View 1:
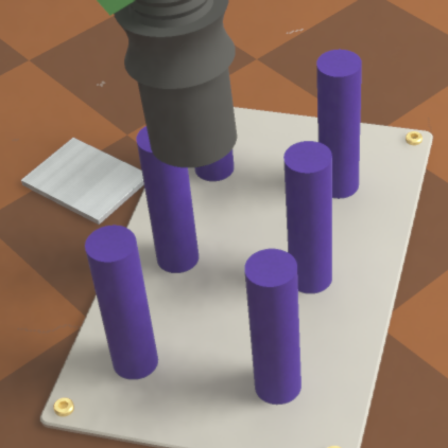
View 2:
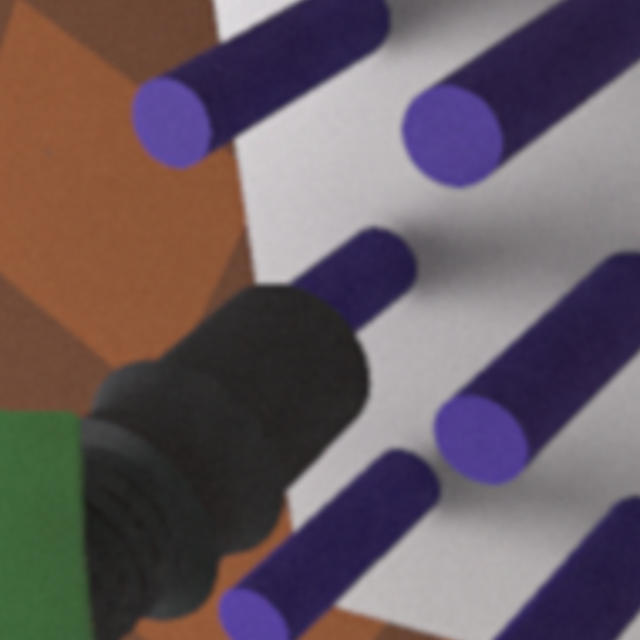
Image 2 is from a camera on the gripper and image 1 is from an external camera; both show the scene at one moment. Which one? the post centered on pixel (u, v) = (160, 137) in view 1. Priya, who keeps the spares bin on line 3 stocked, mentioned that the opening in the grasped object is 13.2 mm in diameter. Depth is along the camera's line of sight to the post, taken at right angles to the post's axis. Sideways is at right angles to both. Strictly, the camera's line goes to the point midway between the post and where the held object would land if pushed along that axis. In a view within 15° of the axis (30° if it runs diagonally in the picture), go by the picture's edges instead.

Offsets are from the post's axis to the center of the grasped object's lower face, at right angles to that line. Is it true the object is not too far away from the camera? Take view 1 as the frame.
Yes
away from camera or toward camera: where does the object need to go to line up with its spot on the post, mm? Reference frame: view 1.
away from camera, 20.1 mm
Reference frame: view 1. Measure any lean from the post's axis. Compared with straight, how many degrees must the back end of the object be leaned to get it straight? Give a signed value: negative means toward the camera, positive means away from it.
-2.7°
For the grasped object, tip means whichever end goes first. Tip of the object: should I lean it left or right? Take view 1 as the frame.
Left.
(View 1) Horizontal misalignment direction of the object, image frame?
right
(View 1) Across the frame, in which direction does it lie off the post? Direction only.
right
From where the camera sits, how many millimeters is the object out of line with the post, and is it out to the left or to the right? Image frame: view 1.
8.2 mm, to the right
